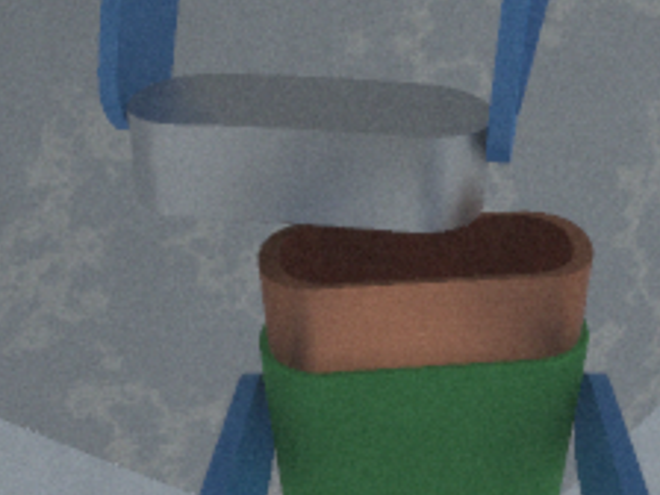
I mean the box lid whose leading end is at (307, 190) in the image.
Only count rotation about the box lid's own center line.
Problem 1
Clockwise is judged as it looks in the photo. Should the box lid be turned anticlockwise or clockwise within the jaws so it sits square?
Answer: clockwise

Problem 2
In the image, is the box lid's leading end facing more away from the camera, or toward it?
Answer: away
